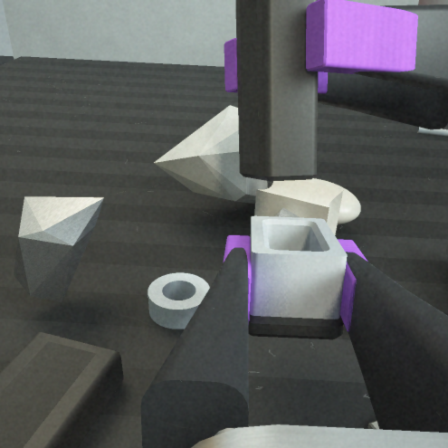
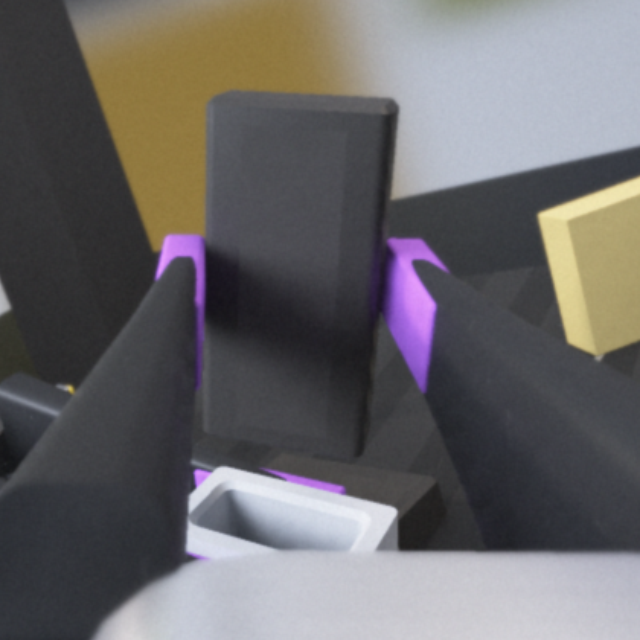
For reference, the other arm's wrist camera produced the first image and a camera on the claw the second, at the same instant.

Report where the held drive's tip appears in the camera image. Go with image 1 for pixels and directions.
(274, 178)
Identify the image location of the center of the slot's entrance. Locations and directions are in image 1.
(292, 233)
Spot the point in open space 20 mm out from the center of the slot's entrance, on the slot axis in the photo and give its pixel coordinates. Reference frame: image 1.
(297, 174)
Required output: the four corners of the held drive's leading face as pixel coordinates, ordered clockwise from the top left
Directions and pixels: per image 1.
(243, 176), (278, 175), (312, 179), (269, 181)
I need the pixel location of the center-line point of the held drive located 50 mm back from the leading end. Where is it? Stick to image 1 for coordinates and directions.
(273, 10)
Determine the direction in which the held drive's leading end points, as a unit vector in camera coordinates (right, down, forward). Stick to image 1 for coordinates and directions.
[0.03, 0.97, 0.24]
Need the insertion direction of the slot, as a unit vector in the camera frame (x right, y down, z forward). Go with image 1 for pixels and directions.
[-0.03, 0.94, 0.34]
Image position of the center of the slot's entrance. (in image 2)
(277, 518)
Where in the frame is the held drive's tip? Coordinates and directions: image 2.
(286, 433)
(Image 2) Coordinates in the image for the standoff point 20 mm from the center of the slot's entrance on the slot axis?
(271, 443)
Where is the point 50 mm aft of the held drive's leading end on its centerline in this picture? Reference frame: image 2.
(297, 222)
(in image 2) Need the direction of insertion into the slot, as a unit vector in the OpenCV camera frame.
[0.10, 0.93, 0.36]
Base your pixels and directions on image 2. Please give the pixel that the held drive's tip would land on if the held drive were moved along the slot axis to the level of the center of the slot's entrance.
(292, 500)
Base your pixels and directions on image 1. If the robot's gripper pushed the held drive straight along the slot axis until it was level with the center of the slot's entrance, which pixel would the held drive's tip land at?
(271, 232)
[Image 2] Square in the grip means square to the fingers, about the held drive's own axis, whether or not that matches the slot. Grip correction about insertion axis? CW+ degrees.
-17°
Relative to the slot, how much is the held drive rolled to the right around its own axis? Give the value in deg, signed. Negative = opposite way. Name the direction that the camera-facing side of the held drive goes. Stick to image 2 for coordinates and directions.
14
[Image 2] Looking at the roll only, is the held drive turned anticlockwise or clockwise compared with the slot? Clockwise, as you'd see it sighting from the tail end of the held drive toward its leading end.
Anticlockwise
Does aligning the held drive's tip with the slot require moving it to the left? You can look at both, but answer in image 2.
Yes
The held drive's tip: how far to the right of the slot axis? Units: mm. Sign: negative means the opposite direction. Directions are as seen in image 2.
4
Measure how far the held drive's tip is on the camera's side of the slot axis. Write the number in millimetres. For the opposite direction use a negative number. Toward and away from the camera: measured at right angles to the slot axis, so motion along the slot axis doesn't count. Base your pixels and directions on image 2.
-6
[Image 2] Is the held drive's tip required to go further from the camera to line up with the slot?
No
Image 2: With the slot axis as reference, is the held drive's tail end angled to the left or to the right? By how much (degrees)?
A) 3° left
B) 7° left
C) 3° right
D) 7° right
D
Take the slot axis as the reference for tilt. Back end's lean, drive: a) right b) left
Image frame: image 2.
a
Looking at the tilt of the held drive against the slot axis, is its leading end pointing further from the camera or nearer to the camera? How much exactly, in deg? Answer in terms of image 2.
0°
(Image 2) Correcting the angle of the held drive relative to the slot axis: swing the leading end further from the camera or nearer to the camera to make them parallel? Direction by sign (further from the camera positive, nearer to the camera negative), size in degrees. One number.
0
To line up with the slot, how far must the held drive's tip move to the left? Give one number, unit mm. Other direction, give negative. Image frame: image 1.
-7
